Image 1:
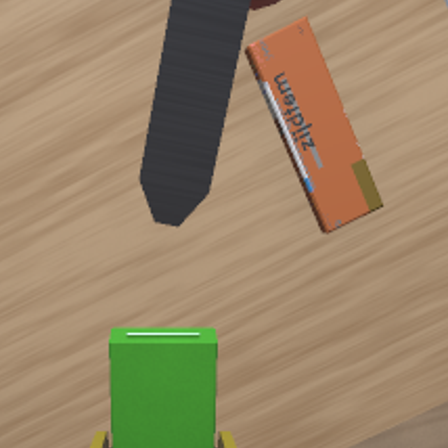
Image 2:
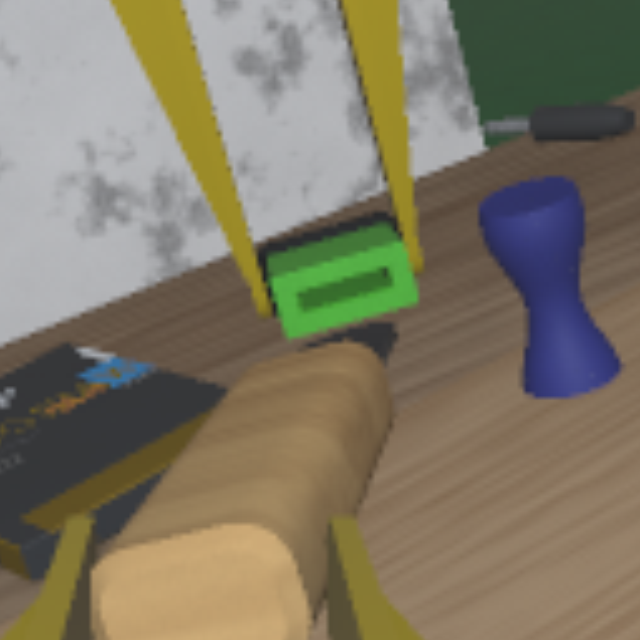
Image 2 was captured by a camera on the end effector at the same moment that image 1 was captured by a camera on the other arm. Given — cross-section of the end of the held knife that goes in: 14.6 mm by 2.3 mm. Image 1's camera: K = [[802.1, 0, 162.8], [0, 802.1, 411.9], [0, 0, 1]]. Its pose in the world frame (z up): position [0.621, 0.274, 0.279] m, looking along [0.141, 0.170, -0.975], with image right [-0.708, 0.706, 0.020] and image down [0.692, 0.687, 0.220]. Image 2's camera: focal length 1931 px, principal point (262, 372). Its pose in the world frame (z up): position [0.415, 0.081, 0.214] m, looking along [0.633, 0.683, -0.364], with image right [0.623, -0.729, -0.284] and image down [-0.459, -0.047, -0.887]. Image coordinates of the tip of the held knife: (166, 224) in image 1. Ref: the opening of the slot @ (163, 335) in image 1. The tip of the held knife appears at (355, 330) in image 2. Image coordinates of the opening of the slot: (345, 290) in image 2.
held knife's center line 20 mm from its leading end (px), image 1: (186, 125)
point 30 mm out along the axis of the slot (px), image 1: (163, 194)
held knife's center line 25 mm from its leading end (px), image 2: (335, 366)
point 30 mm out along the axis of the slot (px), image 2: (358, 319)
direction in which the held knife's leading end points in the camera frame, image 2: [0.16, -0.23, 0.96]
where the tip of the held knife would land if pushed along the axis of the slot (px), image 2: (345, 307)
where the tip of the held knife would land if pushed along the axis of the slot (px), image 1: (166, 331)
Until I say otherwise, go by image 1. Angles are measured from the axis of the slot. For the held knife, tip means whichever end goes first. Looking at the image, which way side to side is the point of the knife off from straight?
Left
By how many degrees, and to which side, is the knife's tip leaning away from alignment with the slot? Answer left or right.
11 degrees, left
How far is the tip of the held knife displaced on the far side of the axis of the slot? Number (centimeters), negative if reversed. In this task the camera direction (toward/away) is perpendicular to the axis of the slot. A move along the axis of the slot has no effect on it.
0.28
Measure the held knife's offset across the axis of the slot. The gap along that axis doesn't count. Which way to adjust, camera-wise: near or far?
Near.
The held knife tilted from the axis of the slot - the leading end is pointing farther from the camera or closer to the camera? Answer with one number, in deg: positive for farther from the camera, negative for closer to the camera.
0
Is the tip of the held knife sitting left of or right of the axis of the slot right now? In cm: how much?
0.07 cm right
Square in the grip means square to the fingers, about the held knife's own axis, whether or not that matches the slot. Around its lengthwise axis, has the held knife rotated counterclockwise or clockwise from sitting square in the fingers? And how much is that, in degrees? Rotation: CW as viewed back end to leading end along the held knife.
17° counterclockwise
